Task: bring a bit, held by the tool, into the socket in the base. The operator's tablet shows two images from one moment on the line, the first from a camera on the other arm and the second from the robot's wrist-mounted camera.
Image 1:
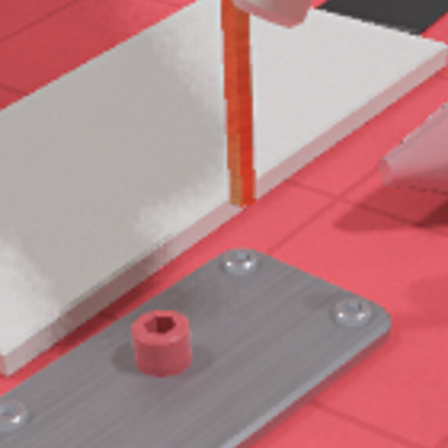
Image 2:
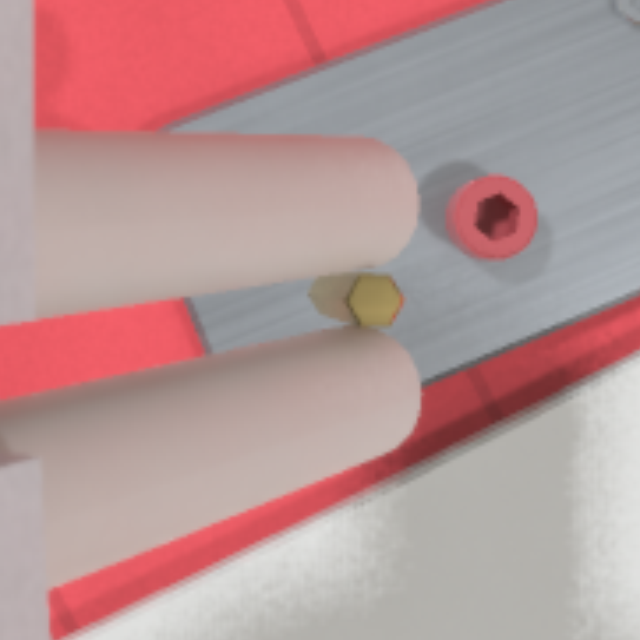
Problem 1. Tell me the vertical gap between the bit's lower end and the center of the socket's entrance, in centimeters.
1.1 cm

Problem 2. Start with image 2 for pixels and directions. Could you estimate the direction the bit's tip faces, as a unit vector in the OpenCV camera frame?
[-0.24, 0.06, 0.97]

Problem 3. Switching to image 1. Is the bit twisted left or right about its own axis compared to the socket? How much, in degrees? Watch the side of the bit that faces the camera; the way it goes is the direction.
left, 21 degrees

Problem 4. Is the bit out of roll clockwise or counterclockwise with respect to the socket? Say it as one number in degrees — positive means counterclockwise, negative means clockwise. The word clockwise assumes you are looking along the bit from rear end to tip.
-21

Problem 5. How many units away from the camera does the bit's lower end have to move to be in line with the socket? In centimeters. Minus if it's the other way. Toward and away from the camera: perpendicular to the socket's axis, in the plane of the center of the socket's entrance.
-1.3

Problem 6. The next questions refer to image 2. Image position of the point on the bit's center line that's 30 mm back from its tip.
(366, 299)

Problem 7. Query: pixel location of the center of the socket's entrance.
(497, 217)

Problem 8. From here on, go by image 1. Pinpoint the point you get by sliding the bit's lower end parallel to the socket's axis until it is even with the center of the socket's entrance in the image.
(246, 266)

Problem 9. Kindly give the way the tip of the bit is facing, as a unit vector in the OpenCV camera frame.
[0.04, 0.73, 0.68]

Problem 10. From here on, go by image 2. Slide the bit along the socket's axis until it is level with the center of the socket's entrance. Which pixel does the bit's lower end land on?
(319, 291)

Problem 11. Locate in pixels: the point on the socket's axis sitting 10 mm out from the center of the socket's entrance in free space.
(518, 214)

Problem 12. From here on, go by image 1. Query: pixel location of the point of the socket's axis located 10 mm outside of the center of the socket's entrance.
(153, 263)

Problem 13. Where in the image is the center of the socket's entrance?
(160, 325)

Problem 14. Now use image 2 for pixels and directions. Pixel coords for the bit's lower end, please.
(330, 293)

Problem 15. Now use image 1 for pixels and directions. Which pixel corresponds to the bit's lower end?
(242, 201)

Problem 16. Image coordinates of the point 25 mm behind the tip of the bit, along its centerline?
(236, 26)
